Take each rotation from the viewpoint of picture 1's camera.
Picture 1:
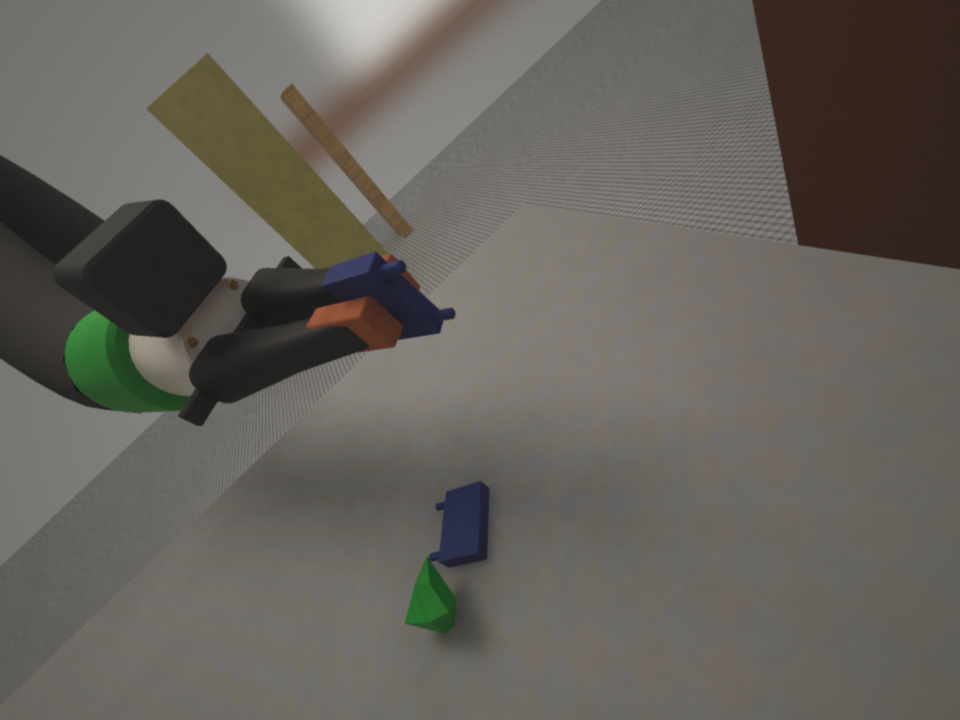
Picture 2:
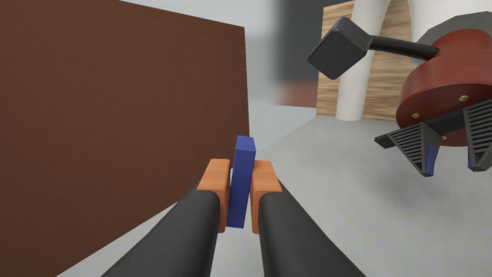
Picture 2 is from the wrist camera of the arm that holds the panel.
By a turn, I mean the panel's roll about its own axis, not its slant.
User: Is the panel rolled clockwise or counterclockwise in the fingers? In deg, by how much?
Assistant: 6° counterclockwise
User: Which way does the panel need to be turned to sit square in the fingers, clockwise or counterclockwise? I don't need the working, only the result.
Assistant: Clockwise
